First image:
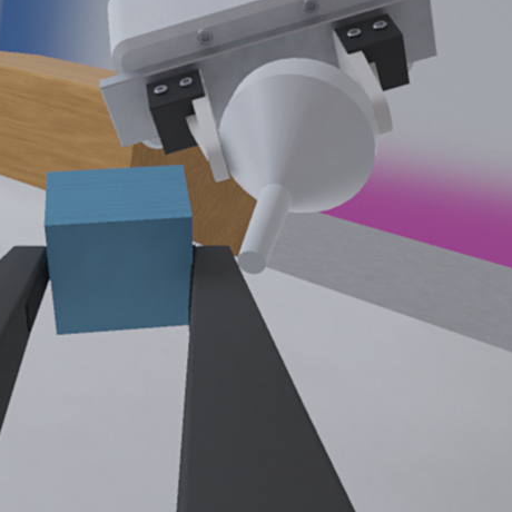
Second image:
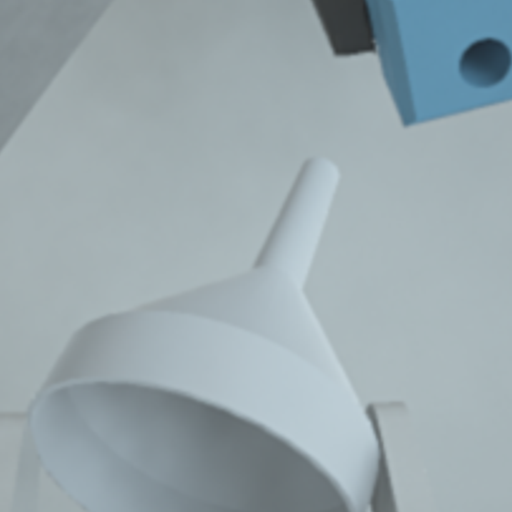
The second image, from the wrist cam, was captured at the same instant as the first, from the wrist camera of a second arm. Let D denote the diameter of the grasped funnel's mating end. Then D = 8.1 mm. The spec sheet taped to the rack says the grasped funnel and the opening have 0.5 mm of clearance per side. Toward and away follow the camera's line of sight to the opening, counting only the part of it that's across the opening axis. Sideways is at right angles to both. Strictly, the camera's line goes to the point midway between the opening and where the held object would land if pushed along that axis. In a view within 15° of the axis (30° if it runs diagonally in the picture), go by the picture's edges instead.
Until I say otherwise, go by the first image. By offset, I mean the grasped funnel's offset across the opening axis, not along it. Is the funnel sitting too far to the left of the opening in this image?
No

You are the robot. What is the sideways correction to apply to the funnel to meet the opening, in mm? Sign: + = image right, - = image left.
-29.0 mm

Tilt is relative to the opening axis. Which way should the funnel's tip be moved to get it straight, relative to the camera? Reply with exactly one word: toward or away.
away

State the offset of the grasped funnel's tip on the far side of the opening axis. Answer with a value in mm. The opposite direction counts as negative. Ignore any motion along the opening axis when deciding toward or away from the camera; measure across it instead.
15.6
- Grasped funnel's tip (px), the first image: [251, 262]
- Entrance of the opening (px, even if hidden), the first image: [111, 231]
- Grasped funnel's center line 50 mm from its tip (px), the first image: [293, 152]
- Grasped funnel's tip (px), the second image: [319, 172]
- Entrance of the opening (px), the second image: [485, 63]
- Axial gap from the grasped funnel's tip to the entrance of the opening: 1.4 mm
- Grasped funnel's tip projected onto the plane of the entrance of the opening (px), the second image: [318, 168]
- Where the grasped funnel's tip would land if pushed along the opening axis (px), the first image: [252, 266]
